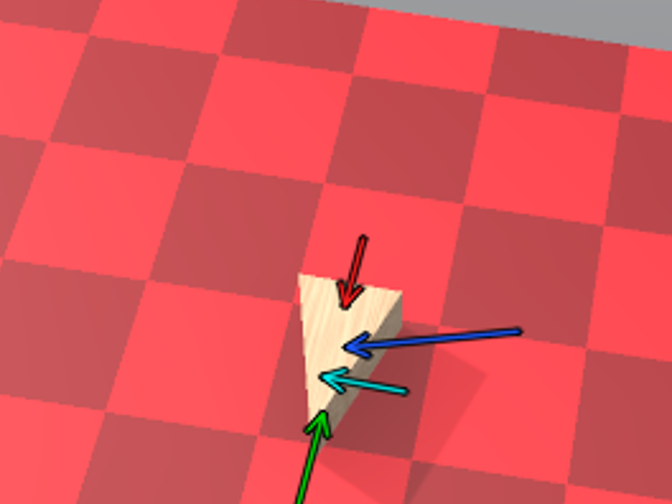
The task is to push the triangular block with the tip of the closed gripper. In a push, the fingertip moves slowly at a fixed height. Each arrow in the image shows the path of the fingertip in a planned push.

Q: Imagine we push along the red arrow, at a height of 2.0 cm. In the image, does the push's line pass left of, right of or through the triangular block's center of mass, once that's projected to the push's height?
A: Through it

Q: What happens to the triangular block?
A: It slides along with almost no turn.
